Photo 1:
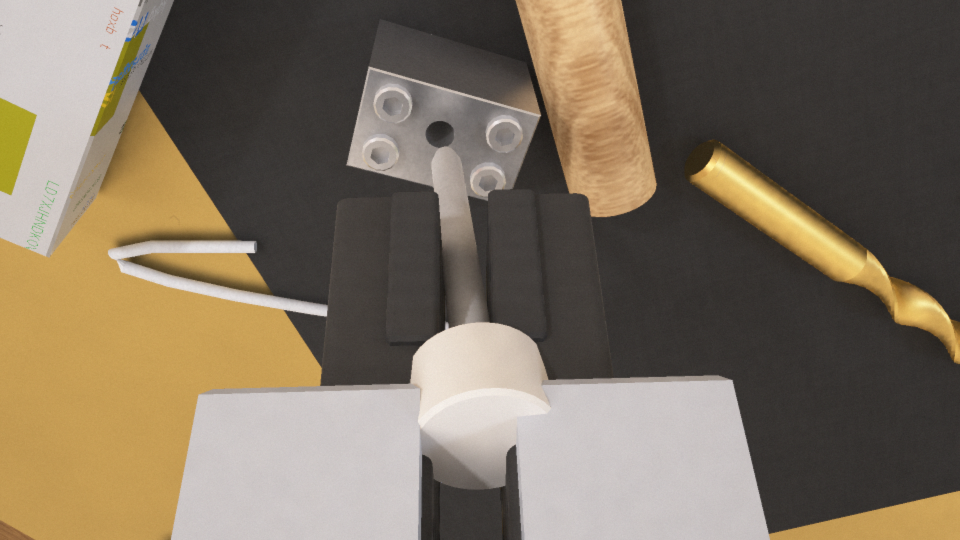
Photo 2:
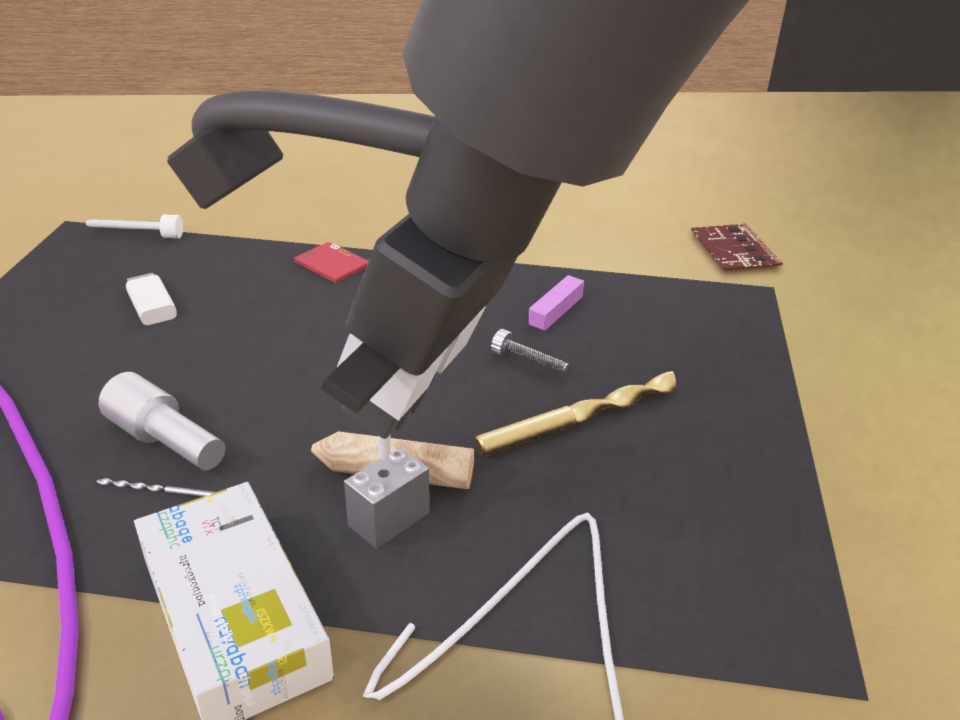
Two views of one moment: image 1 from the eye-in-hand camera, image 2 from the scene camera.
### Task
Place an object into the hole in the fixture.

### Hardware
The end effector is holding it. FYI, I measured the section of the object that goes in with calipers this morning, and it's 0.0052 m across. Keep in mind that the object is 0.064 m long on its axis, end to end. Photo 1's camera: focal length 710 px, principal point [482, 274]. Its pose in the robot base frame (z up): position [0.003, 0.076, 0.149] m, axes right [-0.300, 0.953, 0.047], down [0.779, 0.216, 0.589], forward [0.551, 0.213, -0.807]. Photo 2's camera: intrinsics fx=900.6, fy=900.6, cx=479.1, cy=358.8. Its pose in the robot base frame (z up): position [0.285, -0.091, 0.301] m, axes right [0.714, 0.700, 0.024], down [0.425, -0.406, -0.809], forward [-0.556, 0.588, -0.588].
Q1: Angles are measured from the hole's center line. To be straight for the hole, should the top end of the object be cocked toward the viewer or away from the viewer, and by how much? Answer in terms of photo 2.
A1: Toward the viewer, 2°

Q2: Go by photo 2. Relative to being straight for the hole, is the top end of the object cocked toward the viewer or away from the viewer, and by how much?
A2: Away from the viewer, 2°

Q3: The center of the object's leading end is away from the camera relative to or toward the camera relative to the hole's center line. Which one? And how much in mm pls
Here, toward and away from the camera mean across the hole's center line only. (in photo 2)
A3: away, 0.7 mm

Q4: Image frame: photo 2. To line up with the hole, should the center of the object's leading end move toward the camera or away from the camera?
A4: toward

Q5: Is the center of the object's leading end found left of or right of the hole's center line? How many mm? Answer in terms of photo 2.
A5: right, 0.5 mm

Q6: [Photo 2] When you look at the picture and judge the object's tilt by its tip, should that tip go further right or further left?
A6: The tip should go further right.

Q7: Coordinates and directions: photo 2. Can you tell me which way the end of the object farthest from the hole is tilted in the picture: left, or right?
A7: Right
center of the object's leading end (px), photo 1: [445, 156]
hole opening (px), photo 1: [440, 134]
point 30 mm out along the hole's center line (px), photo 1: [439, 220]
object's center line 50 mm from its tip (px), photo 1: [473, 354]
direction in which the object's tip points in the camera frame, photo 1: [-0.11, -0.60, 0.79]
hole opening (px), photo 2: [383, 473]
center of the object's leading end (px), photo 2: [384, 457]
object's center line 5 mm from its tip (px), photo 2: [384, 448]
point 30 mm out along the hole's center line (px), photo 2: [381, 420]
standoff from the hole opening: 8.7 mm
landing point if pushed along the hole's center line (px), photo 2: [384, 472]
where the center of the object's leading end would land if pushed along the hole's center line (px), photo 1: [445, 134]
